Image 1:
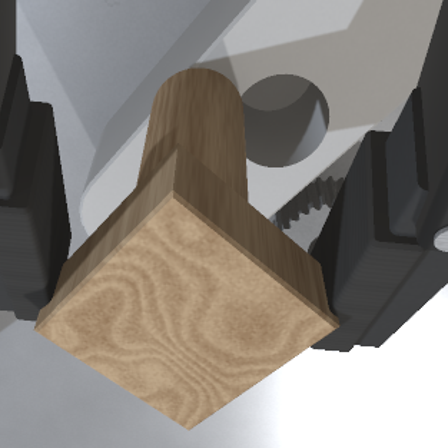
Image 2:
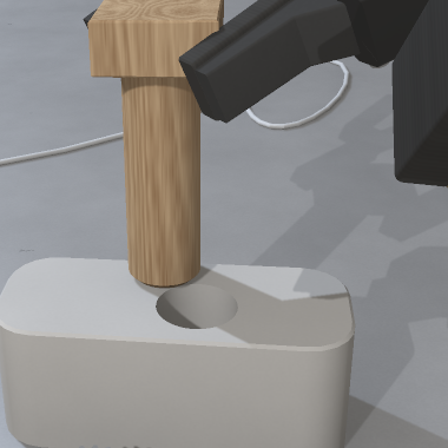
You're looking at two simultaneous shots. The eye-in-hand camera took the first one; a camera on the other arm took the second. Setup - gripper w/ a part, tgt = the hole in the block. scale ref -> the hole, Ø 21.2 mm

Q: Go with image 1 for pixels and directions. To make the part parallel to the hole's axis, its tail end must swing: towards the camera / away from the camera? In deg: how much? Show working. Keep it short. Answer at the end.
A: If it were straight, the part would be seen about 22° from end-on
It's seen about 22° from end-on
Its tail end leans 22 - 22 = 0°
So: 0°
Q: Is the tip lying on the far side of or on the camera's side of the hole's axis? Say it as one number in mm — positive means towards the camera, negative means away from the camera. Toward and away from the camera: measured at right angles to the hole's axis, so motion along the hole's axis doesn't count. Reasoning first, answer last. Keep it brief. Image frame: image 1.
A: Image 1: tip at (197, 110), hole at (279, 123)
Image 2: tip at (164, 272), hole at (196, 305)
Let g be the gap along the axis, d the offset away from image 1's camera, and s the offset to the right in image 1
s ≈ -17.7 mm
In image 1 it looks -6.4 mm out along the axis: 0.4 g + 0.91 d + 0.13 s = -6.4
In image 2 it looks 8.9 mm out along the axis: 0.84 g - 0.38 d - 0.39 s = 8.9
Solving: g = 0.3 mm, d = -4.6 mm
So: +4.6
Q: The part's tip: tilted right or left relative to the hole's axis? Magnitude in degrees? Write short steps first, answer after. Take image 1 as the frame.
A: Tip at (197, 110)
50 mm back along its center line: (188, 232)
If it were straight, that would be at (188, 232)
The difference has a component of 0.0 px left
At about 6.08 px/mm, that's 0.0 / 6.08 = 0.0 mm
Its tail end leans asin(0.0 / 50) = 0° that way
So: 0°
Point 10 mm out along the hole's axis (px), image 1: (282, 143)
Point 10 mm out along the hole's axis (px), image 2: (196, 272)
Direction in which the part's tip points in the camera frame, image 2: [0.04, 0.91, 0.41]
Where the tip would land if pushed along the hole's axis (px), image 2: (164, 273)
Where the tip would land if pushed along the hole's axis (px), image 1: (197, 110)
